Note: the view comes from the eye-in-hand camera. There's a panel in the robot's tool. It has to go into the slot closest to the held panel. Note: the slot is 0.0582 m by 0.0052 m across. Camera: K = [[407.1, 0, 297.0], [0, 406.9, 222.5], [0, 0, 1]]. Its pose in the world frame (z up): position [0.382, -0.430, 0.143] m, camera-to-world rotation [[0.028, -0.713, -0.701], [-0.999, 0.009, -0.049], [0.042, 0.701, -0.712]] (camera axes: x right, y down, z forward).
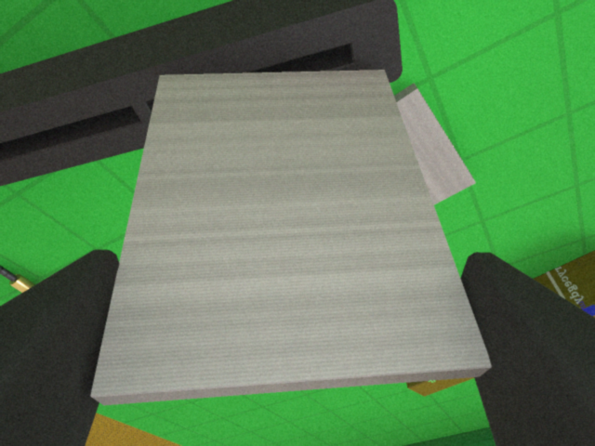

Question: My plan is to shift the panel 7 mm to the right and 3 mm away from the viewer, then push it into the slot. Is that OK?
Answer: Not yet. That move goes the wrong way. Tilt the panel's tail end 3° to the left and 8° toward the viewer, pivoting on its leading end. Turn it 16° anticlockwise, as seen from its tail end. Move the panel 7 mm to the left and 3 mm away from the viewer. Then push it straight in.
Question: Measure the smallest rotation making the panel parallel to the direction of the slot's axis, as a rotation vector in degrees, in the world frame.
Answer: [-2, 8, 0]
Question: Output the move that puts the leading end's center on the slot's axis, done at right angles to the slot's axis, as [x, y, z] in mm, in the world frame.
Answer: [-2.6, 7.5, 0.0]
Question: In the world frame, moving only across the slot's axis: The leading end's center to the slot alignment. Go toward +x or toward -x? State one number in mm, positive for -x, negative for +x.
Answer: 3
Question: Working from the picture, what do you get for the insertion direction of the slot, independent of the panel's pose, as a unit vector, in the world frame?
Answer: [0.00, 0.00, -1.00]
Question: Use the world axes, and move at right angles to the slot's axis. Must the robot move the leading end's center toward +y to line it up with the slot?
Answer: yes
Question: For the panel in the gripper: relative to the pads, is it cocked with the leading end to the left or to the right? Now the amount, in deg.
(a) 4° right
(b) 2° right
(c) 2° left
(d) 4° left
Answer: d
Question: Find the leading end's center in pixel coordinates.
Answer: (274, 80)
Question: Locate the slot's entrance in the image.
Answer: (246, 83)
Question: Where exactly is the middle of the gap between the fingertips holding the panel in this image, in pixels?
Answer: (292, 278)
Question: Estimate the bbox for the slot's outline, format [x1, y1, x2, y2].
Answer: [145, 44, 353, 118]
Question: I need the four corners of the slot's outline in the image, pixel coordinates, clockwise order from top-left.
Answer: (145, 102), (350, 44), (353, 63), (154, 118)
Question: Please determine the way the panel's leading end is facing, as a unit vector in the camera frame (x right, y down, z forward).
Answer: [-0.08, -0.80, 0.60]
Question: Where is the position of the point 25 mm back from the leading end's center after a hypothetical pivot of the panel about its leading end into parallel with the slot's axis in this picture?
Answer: (274, 131)
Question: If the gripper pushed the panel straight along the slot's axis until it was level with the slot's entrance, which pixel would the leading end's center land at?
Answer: (274, 74)
